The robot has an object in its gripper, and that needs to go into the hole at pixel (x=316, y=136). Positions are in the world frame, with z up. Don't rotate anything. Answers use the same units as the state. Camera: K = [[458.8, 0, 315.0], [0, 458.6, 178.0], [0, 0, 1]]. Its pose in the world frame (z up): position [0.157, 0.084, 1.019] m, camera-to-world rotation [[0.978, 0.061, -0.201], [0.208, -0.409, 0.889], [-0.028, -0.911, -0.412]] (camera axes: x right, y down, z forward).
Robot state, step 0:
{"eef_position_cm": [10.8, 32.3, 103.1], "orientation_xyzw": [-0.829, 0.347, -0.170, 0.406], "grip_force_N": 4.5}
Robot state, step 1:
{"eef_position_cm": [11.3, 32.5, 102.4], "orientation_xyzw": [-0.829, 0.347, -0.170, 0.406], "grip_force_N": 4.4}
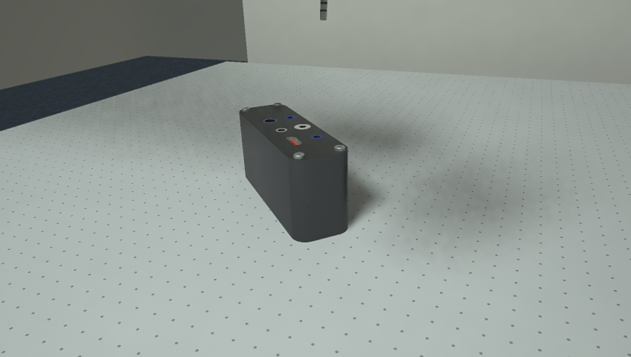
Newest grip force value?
4.4 N
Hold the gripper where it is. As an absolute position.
[11.3, 32.5, 102.4]
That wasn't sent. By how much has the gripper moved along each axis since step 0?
[0.5, 0.2, -0.7]
